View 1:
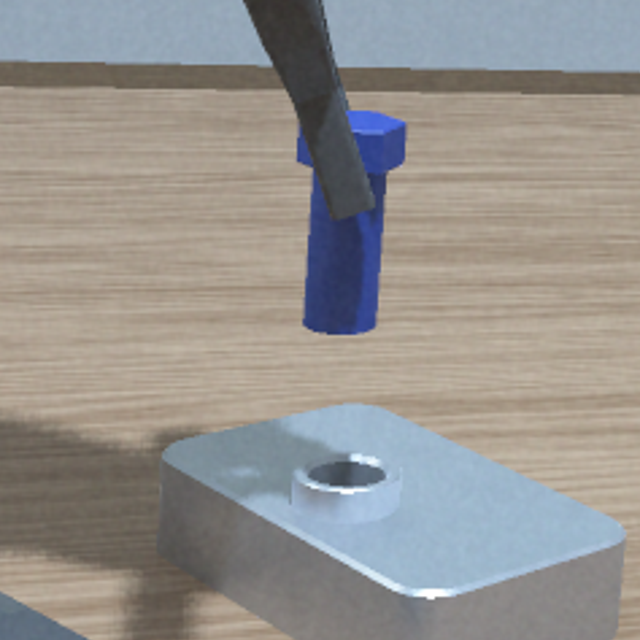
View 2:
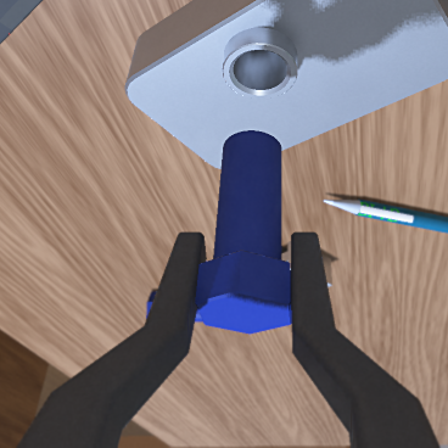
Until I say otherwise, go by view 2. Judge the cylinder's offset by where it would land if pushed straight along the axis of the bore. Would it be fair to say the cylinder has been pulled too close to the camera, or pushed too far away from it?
pulled
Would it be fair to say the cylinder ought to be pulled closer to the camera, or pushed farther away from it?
pushed
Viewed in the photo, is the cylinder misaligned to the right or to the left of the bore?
Left
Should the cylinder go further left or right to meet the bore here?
right
